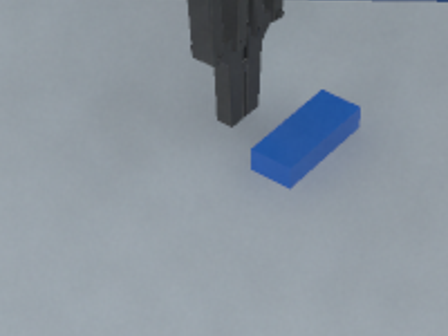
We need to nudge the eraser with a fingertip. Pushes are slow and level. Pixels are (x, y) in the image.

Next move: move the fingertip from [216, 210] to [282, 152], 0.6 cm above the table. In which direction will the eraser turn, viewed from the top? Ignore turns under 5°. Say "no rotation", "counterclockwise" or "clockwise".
no rotation
